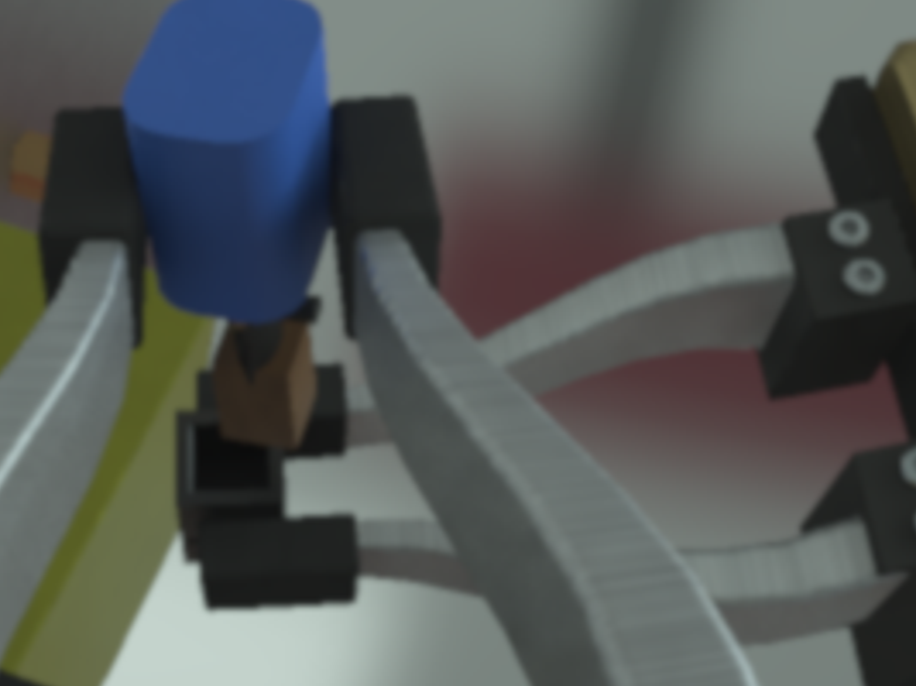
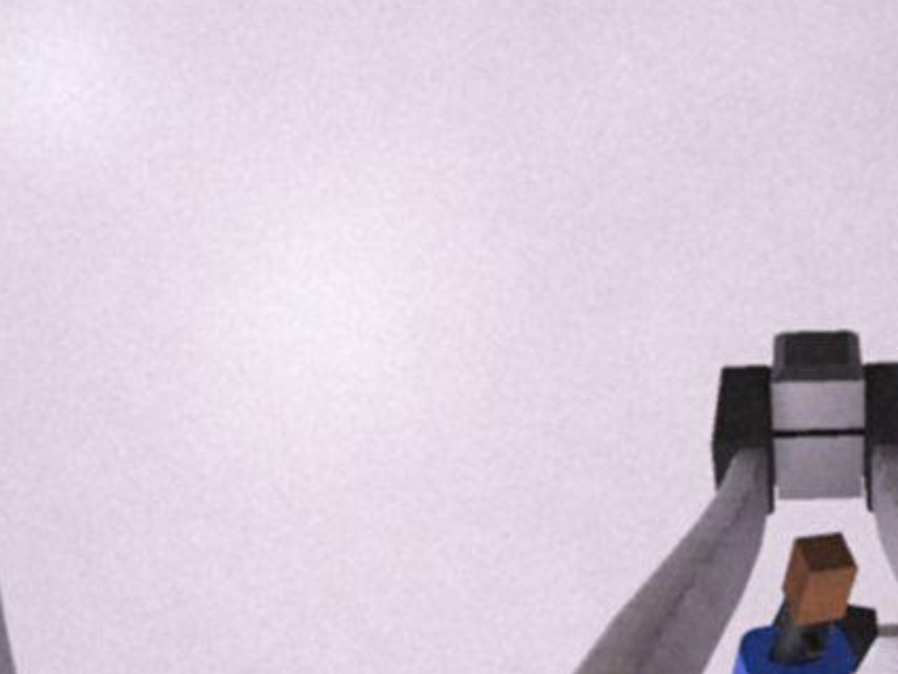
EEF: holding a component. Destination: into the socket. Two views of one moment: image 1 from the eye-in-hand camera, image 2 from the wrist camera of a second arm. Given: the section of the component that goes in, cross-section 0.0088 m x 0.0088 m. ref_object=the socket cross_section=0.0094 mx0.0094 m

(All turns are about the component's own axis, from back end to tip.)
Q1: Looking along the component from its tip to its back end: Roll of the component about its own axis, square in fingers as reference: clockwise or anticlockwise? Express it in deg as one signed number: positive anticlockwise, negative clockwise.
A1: 18

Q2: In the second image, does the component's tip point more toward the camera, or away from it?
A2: Toward
